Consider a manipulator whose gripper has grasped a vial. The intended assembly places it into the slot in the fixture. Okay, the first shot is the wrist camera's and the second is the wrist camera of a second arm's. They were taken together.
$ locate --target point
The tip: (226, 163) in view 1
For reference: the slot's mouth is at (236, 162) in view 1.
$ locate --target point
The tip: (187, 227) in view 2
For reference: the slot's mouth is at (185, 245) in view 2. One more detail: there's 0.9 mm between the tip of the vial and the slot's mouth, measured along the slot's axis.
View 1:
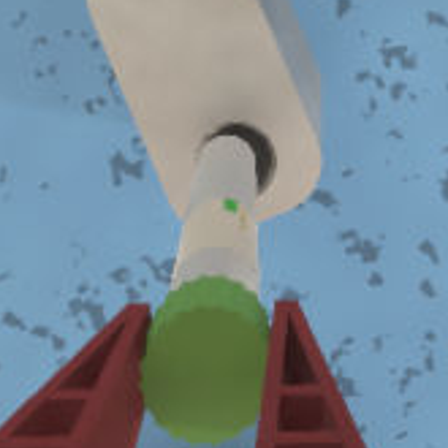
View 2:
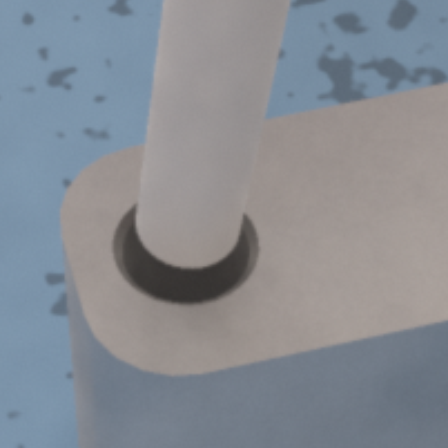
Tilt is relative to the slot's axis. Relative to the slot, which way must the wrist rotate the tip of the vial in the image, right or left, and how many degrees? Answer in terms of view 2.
Right, 5 degrees
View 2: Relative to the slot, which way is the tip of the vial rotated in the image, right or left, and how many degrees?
Left, 5 degrees
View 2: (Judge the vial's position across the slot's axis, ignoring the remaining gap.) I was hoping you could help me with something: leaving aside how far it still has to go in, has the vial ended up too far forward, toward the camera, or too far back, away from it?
back
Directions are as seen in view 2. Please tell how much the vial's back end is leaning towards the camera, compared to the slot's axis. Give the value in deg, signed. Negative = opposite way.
5
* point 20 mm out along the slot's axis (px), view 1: (228, 194)
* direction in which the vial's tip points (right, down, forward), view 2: [-0.04, 0.57, 0.82]
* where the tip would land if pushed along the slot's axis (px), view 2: (187, 232)
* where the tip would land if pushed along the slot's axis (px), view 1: (226, 162)
